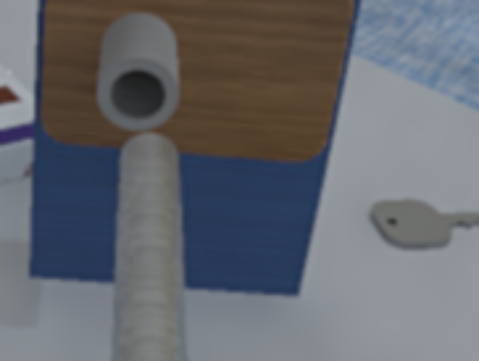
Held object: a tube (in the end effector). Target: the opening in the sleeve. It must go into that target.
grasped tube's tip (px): [149, 158]
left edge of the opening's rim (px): [110, 94]
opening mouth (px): [138, 94]
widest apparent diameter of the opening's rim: 56 px
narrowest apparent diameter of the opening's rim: 49 px
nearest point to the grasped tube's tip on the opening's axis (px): [136, 157]

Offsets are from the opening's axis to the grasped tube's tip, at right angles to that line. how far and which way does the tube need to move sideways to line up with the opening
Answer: 3 mm left

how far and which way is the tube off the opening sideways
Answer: 3 mm right
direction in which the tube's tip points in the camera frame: [0.01, -0.61, 0.80]
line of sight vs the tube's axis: 30.7°
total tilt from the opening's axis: 0.0°
